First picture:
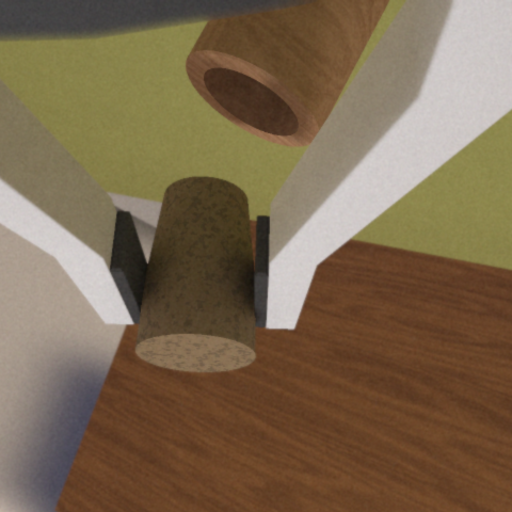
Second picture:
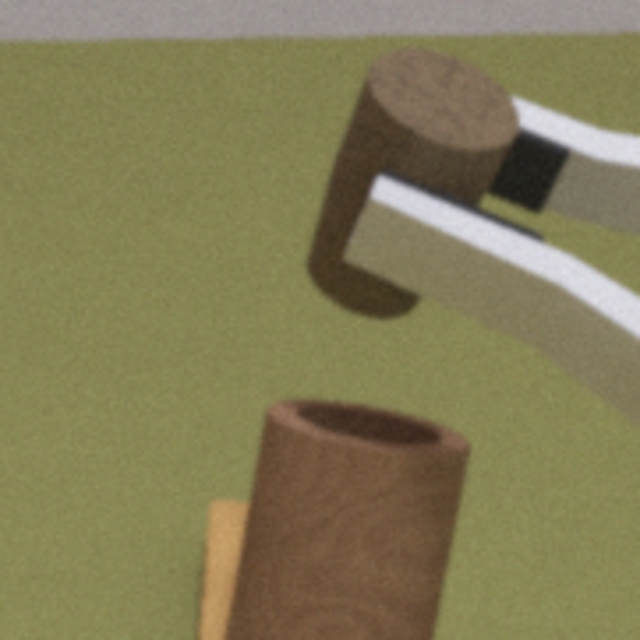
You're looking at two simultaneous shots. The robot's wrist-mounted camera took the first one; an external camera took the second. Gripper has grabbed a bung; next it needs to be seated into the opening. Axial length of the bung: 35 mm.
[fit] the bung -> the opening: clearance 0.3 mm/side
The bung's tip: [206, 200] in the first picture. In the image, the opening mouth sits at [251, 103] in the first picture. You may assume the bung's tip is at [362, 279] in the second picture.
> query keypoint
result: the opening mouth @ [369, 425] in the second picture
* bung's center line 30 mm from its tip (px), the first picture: [197, 330]
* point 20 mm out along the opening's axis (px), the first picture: [207, 184]
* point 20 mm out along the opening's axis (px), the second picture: [393, 297]
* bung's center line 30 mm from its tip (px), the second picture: [432, 124]
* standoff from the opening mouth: 22 mm
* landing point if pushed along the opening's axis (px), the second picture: [336, 419]
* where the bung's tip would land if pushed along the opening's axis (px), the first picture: [252, 114]
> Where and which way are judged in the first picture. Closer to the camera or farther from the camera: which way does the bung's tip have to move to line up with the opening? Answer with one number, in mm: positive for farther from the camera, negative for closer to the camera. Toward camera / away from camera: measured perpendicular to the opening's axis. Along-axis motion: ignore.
-5
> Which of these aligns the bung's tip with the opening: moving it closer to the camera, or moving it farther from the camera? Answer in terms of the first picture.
closer
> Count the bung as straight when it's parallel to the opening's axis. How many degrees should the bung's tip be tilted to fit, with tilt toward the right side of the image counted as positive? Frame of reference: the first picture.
21°
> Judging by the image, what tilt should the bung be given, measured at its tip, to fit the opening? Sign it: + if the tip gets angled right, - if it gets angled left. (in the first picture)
21°
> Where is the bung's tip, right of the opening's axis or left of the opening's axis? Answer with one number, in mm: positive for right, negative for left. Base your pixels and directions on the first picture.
1
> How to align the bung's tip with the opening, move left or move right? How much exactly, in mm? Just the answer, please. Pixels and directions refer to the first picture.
left, 1 mm
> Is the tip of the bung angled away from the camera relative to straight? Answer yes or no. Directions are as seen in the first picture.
yes
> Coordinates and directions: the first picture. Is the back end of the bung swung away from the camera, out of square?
No
